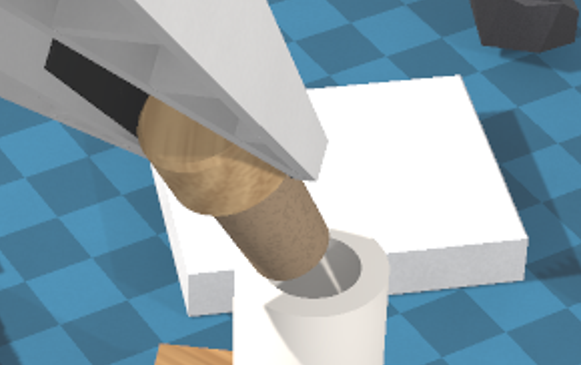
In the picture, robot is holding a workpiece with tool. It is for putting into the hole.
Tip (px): (289, 244)
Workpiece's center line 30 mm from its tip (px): (218, 138)
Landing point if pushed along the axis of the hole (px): (289, 265)
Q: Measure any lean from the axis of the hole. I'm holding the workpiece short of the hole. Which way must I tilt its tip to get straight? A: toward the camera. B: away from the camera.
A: A
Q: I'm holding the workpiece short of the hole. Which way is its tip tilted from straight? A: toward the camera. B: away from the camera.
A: B
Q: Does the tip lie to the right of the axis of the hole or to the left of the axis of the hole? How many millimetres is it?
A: Left, 3.7 mm
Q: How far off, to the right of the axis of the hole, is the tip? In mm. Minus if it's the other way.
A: -3.7
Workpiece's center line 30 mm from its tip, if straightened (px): (294, 91)
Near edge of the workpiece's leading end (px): (292, 279)
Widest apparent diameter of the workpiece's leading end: 84 px
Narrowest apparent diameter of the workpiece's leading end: 65 px
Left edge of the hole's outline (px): (262, 264)
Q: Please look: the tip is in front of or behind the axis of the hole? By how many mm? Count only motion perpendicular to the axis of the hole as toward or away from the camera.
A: Behind, 0.1 mm
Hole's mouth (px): (312, 266)
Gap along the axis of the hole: 4.2 mm
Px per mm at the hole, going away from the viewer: 4.0
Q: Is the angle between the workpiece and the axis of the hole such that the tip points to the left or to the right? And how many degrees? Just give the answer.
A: Right, 21.7°
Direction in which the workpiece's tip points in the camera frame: [0.34, 0.48, 0.81]
